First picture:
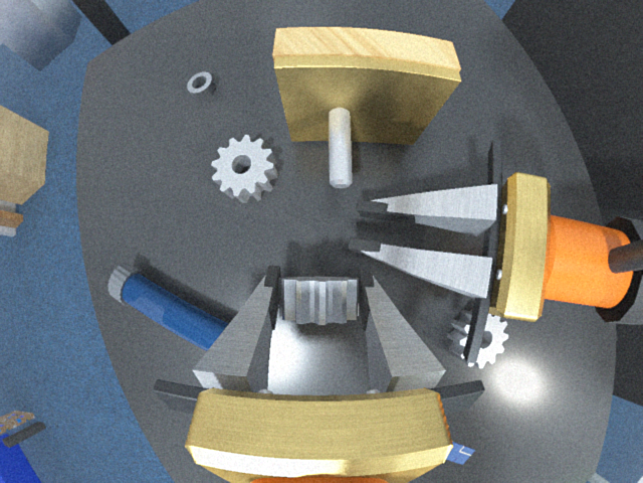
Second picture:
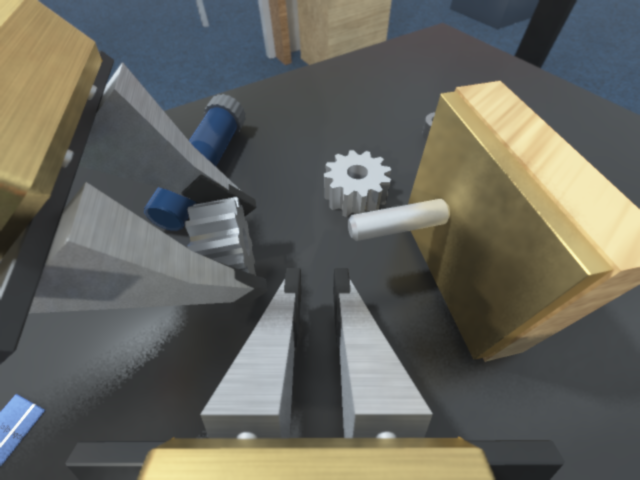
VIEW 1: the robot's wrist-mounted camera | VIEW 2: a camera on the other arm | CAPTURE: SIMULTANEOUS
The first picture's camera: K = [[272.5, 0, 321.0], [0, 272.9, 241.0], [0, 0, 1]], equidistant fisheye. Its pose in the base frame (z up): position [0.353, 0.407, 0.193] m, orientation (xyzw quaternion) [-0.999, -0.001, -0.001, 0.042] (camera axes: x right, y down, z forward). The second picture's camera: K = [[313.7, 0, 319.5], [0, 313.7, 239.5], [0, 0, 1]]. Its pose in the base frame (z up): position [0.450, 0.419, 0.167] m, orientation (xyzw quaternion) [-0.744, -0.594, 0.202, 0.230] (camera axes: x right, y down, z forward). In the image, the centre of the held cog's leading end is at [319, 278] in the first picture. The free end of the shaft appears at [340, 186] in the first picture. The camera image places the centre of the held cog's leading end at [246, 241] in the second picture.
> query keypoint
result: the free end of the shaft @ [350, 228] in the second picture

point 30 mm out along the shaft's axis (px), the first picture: [341, 240]
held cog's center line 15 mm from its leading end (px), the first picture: [319, 304]
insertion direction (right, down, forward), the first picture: [0.00, -1.00, 0.08]
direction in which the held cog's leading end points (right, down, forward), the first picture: [0.00, -1.00, 0.07]
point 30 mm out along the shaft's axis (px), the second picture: [287, 240]
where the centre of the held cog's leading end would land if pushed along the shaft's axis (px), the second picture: [343, 223]
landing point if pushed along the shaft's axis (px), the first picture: [319, 190]
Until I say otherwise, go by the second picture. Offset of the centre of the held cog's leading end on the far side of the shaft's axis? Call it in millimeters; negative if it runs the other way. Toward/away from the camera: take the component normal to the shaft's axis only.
14.9
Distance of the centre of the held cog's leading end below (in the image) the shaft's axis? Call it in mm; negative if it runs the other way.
-3.4
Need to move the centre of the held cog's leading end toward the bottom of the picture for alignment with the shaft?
yes
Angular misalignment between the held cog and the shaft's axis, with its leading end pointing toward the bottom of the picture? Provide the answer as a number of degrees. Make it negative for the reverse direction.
0
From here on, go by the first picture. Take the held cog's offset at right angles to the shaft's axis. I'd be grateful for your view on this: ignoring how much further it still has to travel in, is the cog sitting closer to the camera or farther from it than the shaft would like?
farther
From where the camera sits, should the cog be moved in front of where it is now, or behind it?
in front
